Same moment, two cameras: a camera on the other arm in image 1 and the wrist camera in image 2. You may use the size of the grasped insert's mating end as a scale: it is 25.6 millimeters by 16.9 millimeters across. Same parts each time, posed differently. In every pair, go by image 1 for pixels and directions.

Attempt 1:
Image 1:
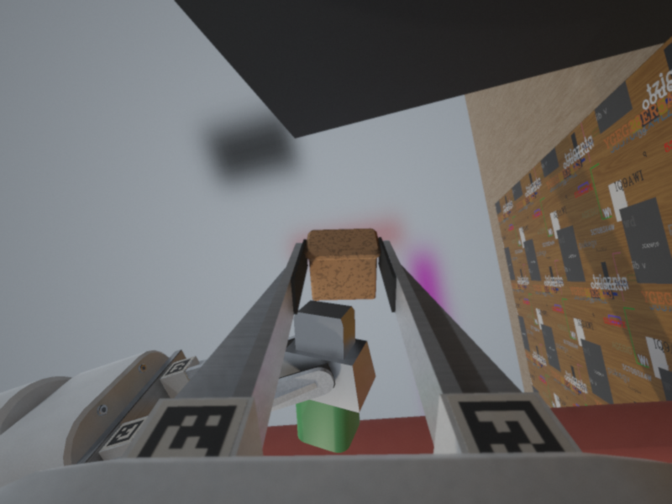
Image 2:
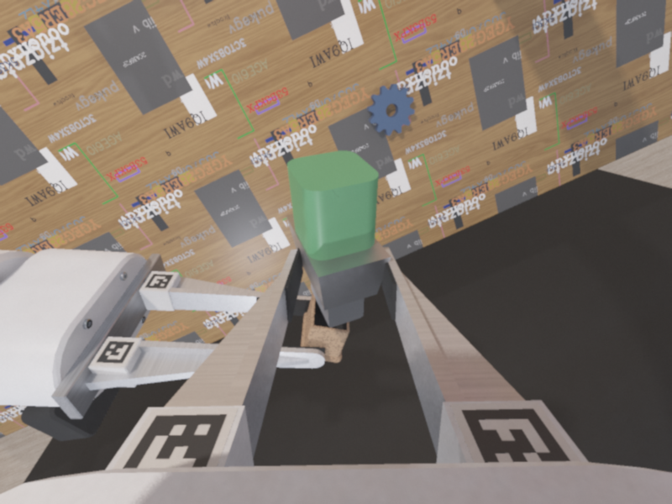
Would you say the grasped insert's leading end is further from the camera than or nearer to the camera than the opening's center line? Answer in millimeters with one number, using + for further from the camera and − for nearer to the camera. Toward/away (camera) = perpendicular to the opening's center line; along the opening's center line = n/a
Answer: 0
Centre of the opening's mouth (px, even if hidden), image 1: x=343, y=287
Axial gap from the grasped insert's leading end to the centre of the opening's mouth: 13 mm

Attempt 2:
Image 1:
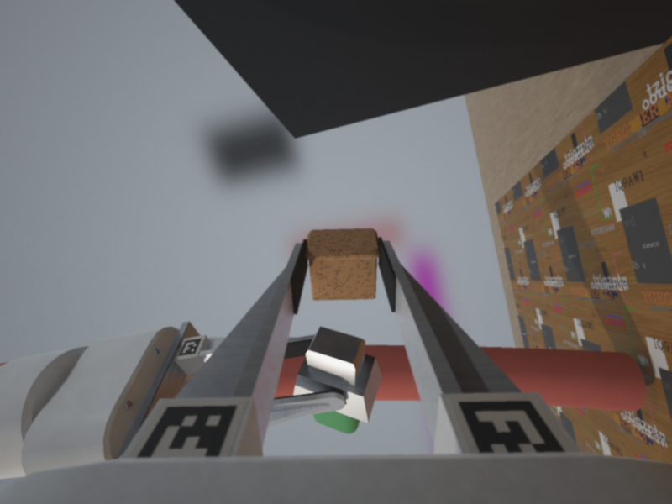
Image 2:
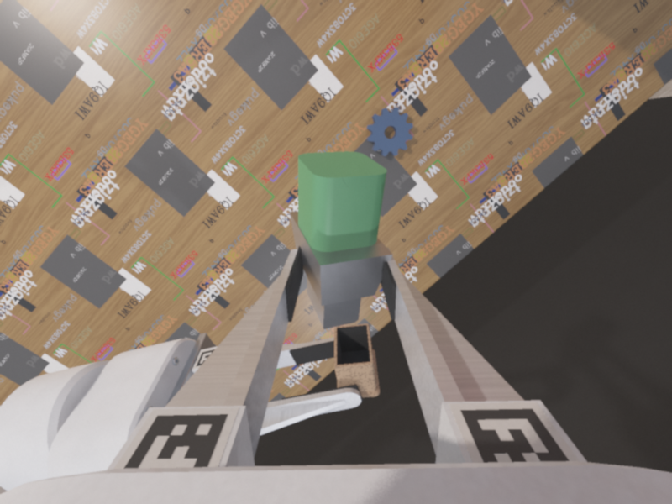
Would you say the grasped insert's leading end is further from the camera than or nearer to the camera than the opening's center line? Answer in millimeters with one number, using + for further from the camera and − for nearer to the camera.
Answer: -7
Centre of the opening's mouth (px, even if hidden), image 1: x=343, y=287
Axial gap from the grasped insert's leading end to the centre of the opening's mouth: 30 mm

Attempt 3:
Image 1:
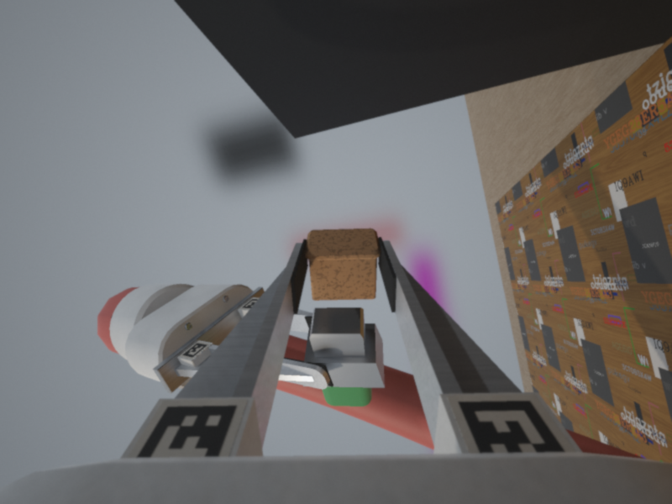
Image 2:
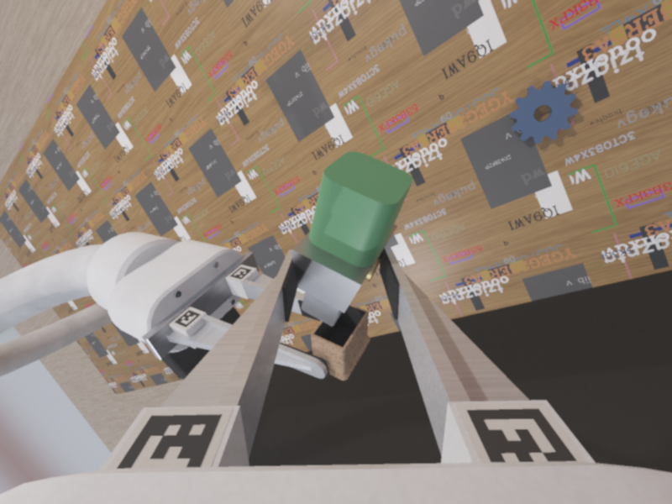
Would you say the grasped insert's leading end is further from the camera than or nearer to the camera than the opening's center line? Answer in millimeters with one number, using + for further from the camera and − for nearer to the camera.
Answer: -4
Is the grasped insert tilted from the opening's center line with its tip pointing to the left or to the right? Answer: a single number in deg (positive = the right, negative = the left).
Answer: -4
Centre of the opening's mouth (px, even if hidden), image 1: x=343, y=287
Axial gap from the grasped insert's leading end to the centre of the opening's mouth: 16 mm

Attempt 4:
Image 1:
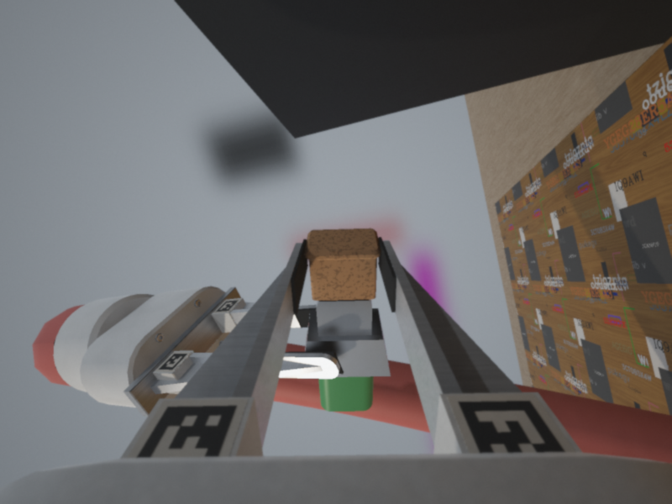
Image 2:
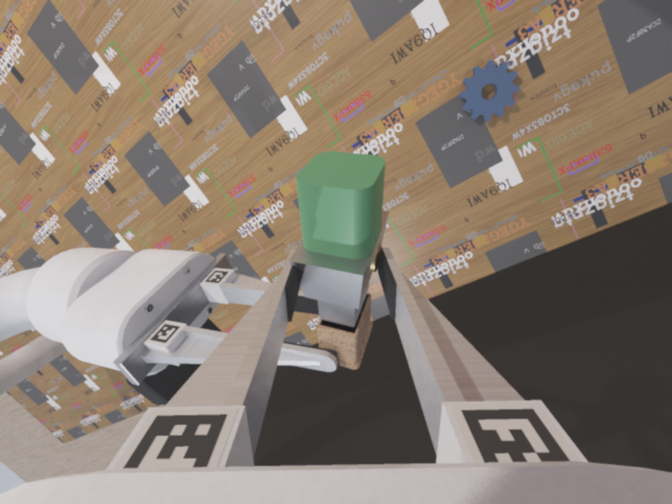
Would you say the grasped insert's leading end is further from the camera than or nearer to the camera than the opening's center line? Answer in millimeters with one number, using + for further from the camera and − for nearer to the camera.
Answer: 0
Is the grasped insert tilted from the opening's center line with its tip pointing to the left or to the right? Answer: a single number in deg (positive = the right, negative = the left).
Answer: 0
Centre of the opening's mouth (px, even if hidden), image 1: x=343, y=287
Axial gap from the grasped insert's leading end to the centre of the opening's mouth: 2 mm

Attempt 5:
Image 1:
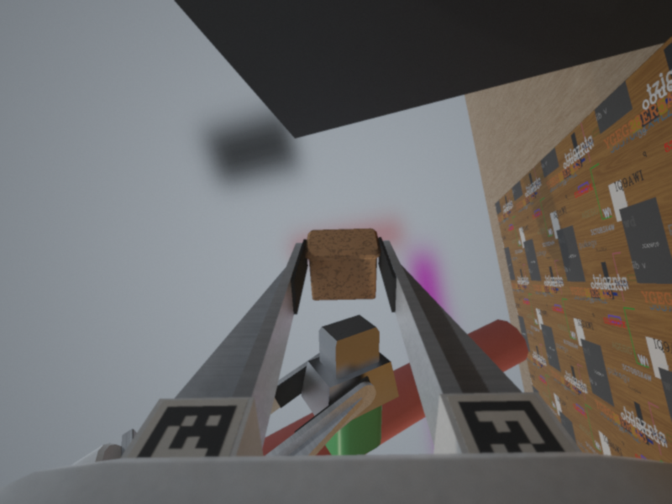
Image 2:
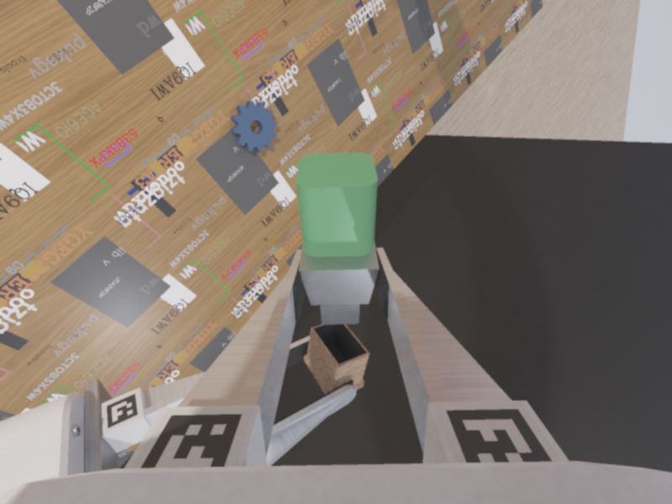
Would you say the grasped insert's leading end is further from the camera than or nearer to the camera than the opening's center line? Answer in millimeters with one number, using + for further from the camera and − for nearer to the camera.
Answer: -2
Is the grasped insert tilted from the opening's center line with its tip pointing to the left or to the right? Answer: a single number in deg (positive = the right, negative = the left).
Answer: 0
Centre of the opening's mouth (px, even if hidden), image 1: x=343, y=287
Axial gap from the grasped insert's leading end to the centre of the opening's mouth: 23 mm
